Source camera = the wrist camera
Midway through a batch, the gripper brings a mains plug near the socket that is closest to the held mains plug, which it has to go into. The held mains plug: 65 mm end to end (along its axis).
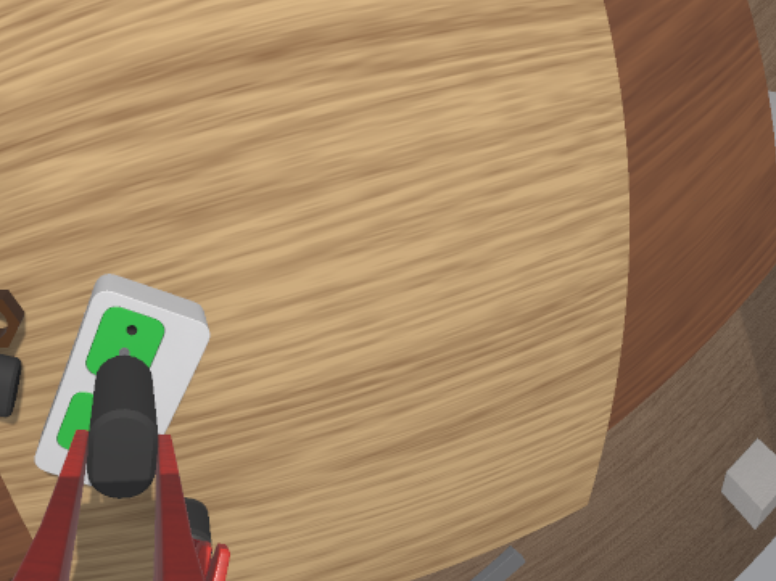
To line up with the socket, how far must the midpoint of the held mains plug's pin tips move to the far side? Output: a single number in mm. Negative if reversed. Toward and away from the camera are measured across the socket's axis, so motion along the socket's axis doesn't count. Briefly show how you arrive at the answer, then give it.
Tip at [123, 373], socket at [124, 348]
Gap along the axis ≈ 24.6 mm
Pushed straight in, it lands at [124, 347]
Its miss has a component of 0.5 px to the near side
Scale that way ≈ 1.98 px/mm
Offset = 0.5 / 1.98 = 0.3 mm
Final answer: +0.3
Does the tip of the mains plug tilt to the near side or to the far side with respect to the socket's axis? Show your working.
Tip at [123, 373]
50 mm back along its center line: [122, 434]
If it were straight, that would be at [118, 444]
The difference has a component of 9.7 px to the near side
At about 2.42 px/mm, that's 9.7 / 2.42 = 4.0 mm
Its tail end leans asin(4.0 / 50) = 5° that way, so its tip points to the far side
Final answer: Far side
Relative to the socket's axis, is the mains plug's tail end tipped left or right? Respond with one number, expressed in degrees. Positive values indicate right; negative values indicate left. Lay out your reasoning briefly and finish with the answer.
Tip at [123, 373]
50 mm back along its center line: [122, 434]
If it were straight, that would be at [118, 444]
The difference has a component of 3.9 px right
At about 2.99 px/mm, that's 3.9 / 2.99 = 1.3 mm
Its tail end leans asin(1.3 / 50) = 1° that way, so its tip points left
Final answer: +1
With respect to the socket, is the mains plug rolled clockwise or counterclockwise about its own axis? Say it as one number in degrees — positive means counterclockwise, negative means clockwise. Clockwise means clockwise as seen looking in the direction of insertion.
+17
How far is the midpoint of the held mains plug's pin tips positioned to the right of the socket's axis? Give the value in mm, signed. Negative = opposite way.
+0.1
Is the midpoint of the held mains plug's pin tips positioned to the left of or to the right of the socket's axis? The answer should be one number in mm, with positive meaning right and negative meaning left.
+0.1
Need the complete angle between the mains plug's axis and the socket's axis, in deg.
5
